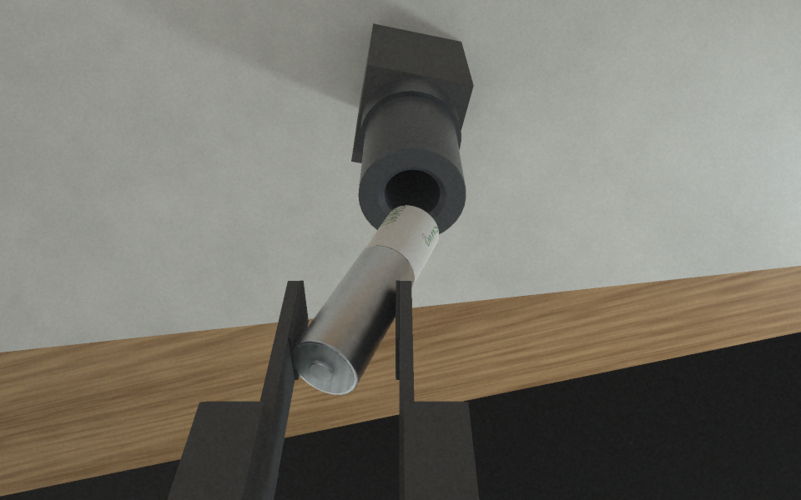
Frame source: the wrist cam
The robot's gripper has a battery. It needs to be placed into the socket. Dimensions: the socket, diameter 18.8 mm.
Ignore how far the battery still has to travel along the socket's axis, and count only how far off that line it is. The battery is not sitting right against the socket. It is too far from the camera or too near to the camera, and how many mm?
Too far from the camera, by 6 mm.

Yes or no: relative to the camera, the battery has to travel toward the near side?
Yes

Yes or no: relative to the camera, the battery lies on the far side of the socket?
Yes

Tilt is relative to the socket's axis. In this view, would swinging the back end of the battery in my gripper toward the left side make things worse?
Yes
